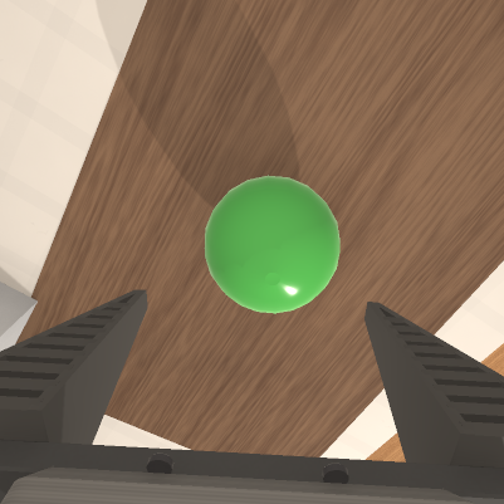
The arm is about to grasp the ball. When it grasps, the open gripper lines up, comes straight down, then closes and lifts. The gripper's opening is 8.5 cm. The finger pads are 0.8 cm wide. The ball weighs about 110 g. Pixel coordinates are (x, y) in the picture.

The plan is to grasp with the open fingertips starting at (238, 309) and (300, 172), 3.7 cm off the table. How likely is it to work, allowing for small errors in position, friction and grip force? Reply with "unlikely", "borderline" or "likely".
likely
